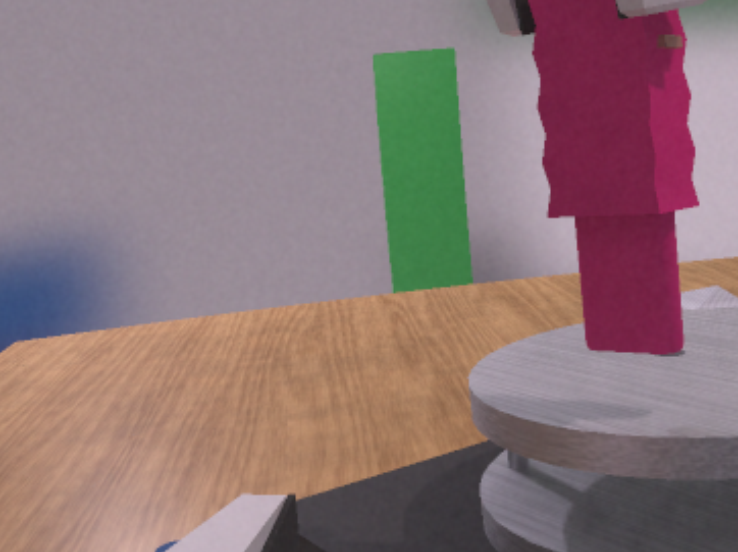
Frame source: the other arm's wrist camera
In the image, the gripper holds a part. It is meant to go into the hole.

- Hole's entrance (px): (649, 349)
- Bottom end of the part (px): (634, 348)
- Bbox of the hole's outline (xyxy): [614, 342, 686, 356]
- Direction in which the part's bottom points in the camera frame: [0.08, 0.97, 0.22]
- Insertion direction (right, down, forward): [0.06, 0.97, 0.24]
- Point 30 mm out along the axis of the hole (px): (642, 221)

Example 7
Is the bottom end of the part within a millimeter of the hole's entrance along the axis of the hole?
No
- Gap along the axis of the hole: 11 mm
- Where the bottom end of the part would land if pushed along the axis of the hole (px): (637, 407)
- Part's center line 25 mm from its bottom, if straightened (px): (626, 215)

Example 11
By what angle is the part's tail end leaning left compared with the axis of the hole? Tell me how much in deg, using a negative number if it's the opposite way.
1

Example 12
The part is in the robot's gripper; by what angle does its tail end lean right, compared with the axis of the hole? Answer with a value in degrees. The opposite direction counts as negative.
-1

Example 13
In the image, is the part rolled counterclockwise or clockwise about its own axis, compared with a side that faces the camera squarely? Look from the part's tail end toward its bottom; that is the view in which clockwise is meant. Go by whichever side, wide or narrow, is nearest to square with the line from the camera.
Clockwise

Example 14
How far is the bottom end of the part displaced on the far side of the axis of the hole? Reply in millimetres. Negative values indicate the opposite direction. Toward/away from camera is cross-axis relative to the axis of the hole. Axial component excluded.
-47

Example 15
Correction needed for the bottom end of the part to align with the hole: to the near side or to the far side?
Far side

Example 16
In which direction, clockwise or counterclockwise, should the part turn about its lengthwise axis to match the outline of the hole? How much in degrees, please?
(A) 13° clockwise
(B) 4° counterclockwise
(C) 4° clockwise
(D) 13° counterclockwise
A

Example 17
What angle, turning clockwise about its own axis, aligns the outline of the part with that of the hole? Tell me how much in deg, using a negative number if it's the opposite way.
13
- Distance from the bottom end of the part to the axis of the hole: 47 mm
